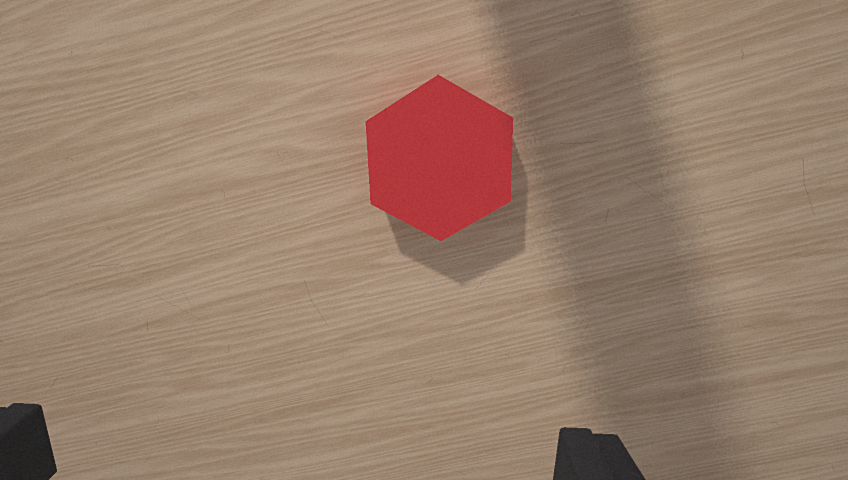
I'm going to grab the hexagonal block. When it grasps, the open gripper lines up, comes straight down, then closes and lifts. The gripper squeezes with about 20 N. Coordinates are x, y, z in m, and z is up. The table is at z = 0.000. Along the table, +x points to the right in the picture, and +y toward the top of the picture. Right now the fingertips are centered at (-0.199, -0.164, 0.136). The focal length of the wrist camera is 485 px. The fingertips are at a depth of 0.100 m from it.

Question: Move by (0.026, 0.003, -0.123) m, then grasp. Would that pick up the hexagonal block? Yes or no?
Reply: No

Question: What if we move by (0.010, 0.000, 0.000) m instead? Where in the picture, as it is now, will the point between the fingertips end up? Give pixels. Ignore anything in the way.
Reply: (350, 450)

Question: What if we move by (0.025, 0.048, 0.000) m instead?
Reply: (421, 226)

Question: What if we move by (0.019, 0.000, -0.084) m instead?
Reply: (412, 289)

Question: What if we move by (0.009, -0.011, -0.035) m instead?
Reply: (367, 393)

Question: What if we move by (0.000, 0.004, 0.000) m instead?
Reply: (298, 435)

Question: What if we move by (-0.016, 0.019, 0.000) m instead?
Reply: (209, 365)

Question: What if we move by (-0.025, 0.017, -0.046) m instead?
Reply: (253, 284)
